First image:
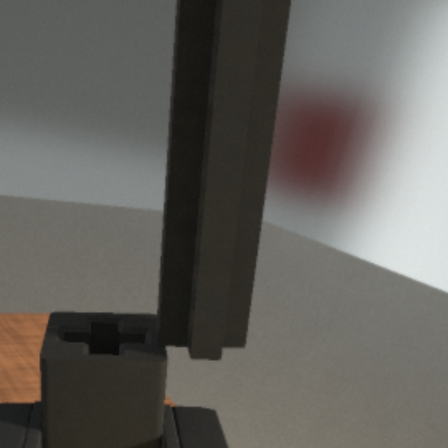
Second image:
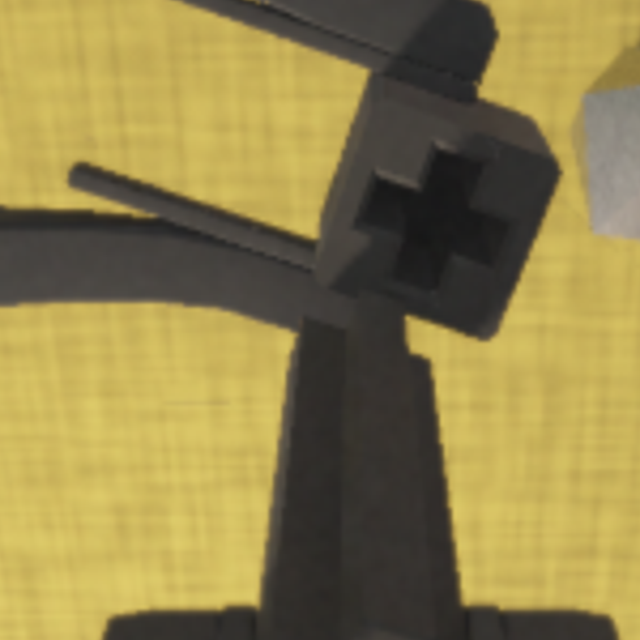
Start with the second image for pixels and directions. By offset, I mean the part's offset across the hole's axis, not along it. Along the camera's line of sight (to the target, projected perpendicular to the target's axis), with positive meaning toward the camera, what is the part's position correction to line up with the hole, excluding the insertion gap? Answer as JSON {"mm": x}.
{"mm": 13.3}
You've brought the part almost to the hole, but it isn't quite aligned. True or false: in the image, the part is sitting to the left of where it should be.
True
